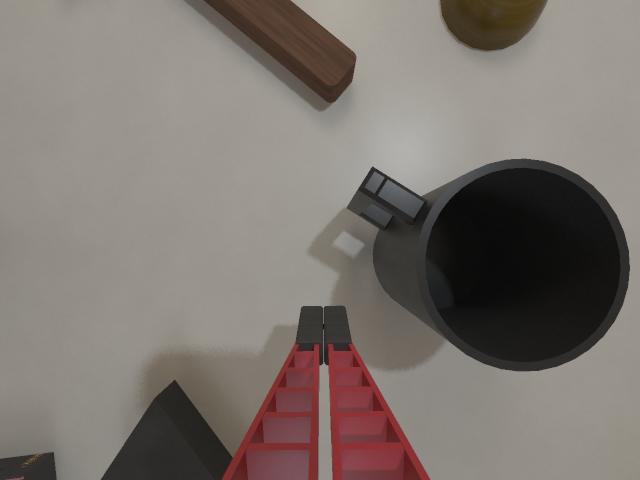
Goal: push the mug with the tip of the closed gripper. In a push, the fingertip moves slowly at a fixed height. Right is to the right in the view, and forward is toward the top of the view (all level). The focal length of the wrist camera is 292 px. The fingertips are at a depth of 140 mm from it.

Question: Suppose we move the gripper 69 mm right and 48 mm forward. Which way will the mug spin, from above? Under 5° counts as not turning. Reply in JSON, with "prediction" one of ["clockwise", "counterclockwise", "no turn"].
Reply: {"prediction": "clockwise"}

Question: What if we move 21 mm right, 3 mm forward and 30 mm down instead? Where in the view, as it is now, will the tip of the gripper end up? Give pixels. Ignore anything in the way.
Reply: (359, 298)

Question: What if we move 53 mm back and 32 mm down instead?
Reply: (323, 394)
